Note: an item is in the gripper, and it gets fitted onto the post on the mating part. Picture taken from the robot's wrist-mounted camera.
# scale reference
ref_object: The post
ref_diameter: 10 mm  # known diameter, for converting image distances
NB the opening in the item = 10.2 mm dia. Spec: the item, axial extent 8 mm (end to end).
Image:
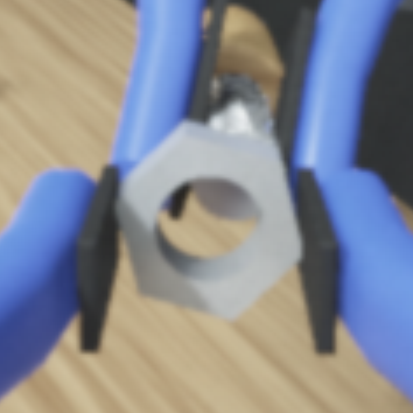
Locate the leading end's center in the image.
[207, 208]

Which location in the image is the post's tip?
[236, 177]

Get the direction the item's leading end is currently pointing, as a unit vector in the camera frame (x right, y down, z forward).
[-0.01, -0.19, 0.98]

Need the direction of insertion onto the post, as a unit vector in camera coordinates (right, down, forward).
[0.01, -0.22, 0.98]

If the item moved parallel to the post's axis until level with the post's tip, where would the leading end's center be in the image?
[207, 206]

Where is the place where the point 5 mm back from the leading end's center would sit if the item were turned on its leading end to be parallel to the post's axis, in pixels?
[207, 221]

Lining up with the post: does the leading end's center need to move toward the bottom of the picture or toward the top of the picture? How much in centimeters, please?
up, 0.31 cm

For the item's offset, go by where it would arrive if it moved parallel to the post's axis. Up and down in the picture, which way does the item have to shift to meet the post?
Up
